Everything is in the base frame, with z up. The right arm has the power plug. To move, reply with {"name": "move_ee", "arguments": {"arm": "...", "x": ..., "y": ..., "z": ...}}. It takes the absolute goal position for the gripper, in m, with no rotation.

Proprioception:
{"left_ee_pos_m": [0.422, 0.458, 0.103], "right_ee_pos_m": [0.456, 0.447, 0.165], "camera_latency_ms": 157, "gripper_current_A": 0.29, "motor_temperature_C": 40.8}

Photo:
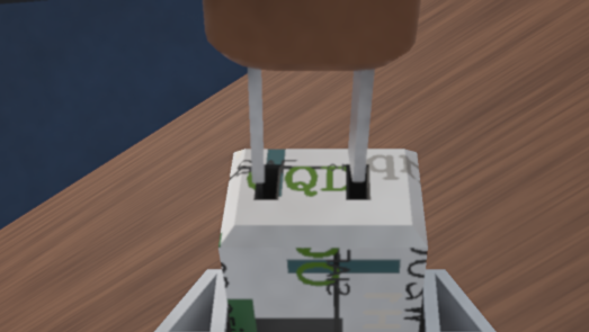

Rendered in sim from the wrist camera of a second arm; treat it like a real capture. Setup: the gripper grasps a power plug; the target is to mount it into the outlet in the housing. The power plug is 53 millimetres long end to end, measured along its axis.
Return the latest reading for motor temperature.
40.8 C
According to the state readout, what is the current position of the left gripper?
[0.422, 0.458, 0.103]
